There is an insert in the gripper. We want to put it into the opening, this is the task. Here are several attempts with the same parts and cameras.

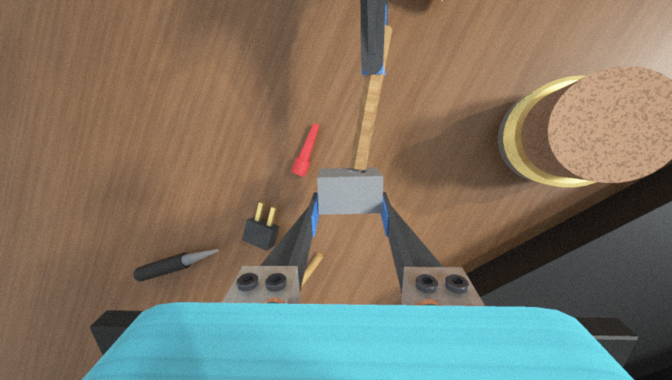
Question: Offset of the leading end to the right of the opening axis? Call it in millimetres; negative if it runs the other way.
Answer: 0
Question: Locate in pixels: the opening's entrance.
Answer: x=357, y=171
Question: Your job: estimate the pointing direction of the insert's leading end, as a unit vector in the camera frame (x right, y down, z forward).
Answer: [-0.16, 0.95, 0.26]
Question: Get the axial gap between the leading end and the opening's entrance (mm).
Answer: 1 mm

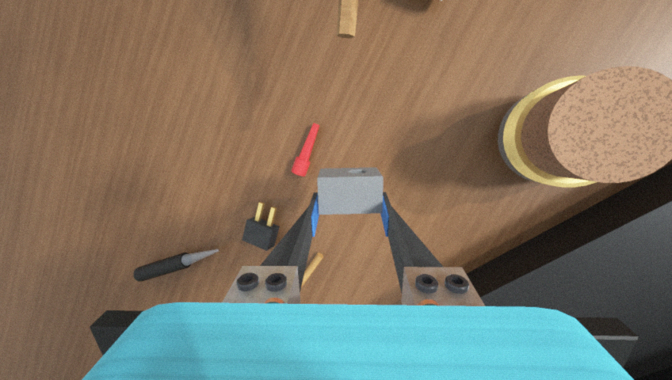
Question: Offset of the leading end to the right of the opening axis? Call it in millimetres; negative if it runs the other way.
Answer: -5
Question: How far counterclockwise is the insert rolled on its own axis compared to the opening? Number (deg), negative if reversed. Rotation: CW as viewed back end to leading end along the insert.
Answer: -12
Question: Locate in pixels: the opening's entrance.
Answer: x=357, y=171
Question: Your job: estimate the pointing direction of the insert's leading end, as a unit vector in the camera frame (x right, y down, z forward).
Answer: [-0.08, 0.96, 0.27]
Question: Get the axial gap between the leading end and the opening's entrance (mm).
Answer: 62 mm

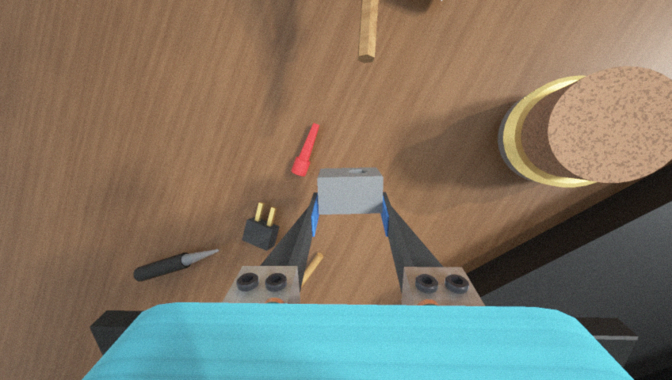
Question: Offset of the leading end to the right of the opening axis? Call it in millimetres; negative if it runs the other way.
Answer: 4
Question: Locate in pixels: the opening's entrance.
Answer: x=357, y=171
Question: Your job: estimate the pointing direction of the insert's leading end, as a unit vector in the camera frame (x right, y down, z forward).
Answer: [-0.07, 1.00, -0.03]
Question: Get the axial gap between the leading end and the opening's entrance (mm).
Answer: 53 mm

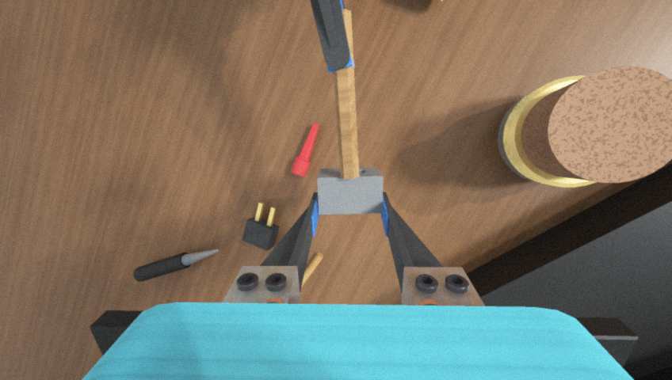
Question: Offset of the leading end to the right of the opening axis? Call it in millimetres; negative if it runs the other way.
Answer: -4
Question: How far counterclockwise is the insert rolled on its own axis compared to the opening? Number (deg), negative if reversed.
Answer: -11
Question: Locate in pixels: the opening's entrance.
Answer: x=357, y=171
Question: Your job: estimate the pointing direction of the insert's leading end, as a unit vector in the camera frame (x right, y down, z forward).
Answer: [0.07, 0.95, 0.30]
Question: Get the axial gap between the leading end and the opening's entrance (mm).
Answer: 0 mm

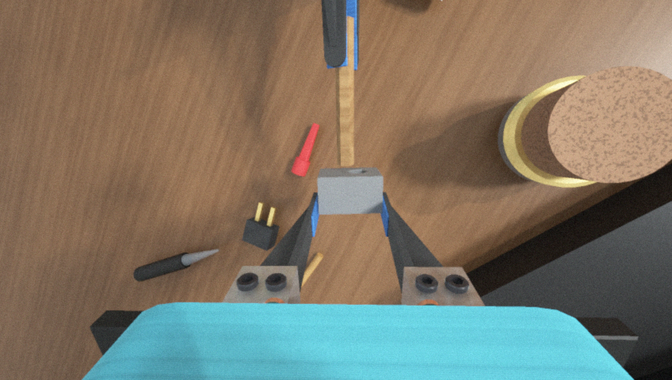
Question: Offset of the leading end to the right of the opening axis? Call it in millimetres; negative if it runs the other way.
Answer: -6
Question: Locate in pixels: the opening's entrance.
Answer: x=357, y=171
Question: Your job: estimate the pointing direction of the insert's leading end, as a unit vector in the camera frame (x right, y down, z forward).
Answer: [0.02, 0.94, 0.35]
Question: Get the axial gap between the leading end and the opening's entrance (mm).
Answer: 3 mm

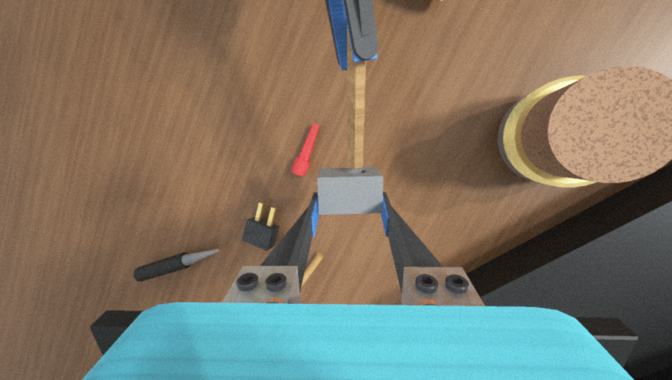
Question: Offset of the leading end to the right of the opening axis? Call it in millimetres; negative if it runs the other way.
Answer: -1
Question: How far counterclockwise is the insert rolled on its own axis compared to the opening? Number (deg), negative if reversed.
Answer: 21
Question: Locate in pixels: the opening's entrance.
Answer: x=357, y=171
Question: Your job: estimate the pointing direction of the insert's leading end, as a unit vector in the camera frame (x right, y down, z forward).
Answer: [0.02, 0.87, 0.50]
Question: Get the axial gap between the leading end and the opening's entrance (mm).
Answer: 3 mm

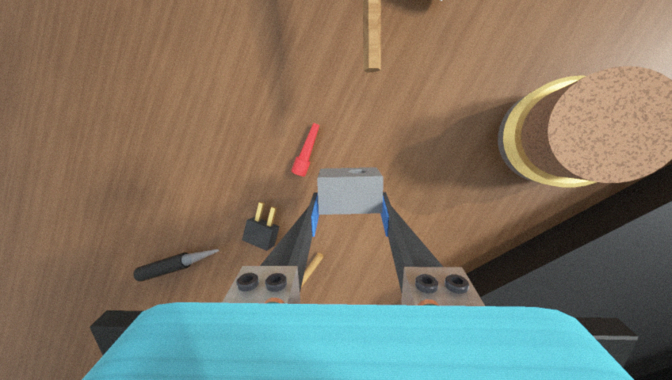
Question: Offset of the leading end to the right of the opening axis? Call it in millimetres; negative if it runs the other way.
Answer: 7
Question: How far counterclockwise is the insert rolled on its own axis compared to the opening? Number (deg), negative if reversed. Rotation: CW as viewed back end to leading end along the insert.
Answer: 3
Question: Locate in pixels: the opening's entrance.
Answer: x=357, y=171
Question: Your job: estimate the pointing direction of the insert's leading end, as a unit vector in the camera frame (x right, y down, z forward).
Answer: [0.02, 0.99, 0.14]
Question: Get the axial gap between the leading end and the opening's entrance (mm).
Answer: 49 mm

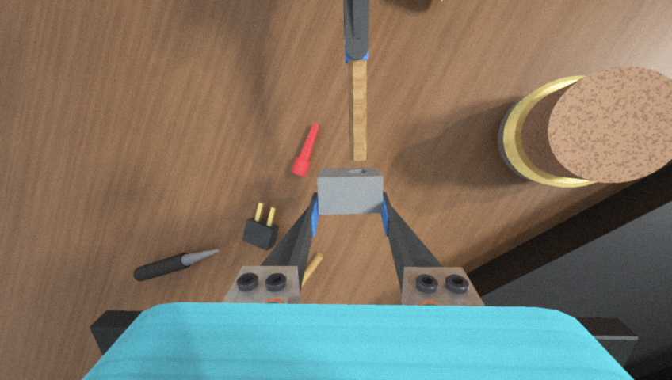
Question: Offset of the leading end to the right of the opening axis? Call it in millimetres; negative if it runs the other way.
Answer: 0
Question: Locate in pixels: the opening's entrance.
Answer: x=357, y=171
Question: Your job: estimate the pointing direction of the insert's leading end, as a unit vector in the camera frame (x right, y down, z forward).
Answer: [0.02, 0.97, 0.26]
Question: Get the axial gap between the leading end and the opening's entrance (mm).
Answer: 6 mm
